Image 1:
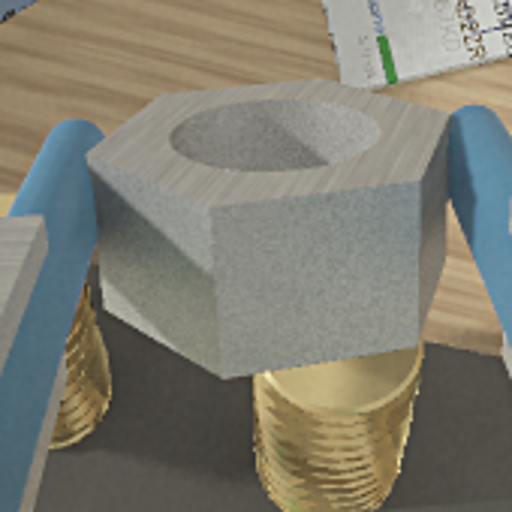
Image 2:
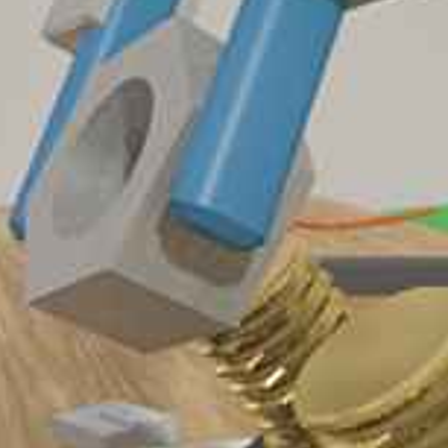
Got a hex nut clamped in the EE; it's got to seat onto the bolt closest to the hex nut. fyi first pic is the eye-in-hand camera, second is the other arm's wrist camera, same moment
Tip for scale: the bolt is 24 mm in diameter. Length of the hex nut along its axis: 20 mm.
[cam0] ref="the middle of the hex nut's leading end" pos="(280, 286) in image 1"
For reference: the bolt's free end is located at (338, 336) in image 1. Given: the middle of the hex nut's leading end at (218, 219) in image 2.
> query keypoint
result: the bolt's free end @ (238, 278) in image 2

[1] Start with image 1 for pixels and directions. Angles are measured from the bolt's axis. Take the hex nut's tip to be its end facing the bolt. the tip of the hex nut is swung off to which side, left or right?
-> right
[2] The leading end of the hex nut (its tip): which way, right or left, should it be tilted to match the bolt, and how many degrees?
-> Left, 4°
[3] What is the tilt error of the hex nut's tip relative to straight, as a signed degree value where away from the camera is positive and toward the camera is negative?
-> -28°
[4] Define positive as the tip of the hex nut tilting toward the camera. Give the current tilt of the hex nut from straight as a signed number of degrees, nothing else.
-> 28
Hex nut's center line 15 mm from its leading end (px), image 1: (276, 174)
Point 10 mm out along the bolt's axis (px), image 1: (342, 295)
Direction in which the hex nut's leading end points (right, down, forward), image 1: [-0.02, 0.92, 0.38]
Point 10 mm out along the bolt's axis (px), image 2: (200, 226)
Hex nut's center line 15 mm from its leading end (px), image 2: (132, 175)
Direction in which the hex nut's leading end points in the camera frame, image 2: [0.78, 0.40, 0.48]
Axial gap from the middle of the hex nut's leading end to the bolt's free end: 11.3 mm
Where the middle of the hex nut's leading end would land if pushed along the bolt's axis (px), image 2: (261, 280)
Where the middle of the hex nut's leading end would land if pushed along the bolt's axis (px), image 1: (280, 333)
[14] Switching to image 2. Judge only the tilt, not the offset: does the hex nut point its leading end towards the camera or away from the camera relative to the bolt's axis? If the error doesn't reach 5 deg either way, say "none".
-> Away
